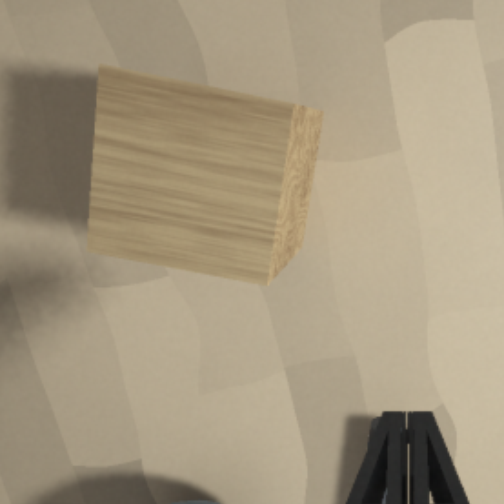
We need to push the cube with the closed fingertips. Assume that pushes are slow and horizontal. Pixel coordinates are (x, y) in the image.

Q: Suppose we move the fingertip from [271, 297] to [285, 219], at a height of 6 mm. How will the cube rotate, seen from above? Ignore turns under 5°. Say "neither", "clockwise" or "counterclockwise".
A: counterclockwise
